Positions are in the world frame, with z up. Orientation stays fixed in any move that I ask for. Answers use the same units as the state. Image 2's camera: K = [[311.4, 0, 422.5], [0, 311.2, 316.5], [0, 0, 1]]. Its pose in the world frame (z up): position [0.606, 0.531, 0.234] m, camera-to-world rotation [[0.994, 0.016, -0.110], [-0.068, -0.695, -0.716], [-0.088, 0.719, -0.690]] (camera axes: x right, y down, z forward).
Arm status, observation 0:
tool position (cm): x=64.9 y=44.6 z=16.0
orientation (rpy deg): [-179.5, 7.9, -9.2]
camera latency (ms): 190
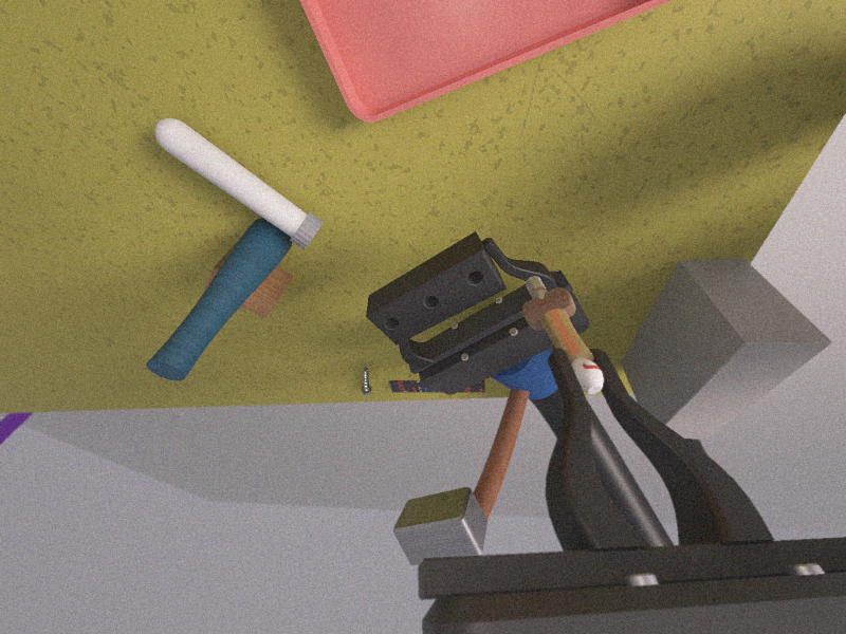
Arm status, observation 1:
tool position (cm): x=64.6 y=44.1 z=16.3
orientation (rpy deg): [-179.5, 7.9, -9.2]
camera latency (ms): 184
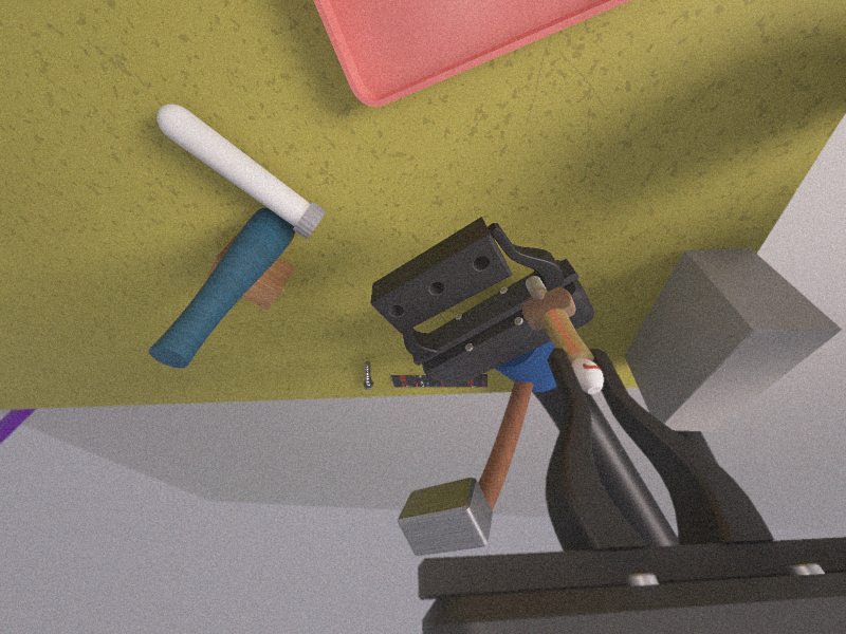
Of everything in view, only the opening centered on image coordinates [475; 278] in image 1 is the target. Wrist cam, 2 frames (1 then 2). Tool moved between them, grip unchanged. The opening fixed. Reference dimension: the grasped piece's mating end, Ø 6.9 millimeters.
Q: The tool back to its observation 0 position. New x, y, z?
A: x=64.9 y=44.6 z=16.0
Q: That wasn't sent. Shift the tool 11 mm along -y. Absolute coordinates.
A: x=64.6 y=43.0 z=16.3
